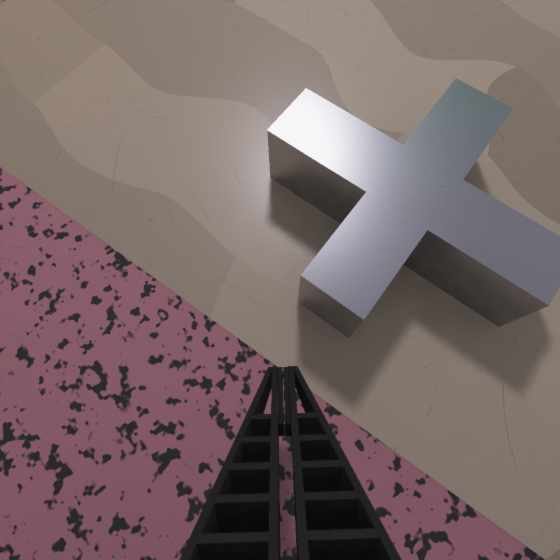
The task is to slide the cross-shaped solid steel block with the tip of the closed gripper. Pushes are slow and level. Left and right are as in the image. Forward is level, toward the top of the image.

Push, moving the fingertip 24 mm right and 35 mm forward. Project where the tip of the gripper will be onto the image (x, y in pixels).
(353, 266)

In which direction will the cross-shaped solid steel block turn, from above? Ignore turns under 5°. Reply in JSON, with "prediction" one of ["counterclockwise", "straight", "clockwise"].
{"prediction": "straight"}

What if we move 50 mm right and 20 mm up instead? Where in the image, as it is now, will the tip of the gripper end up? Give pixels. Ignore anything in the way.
(474, 364)

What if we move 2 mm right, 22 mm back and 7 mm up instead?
(291, 449)
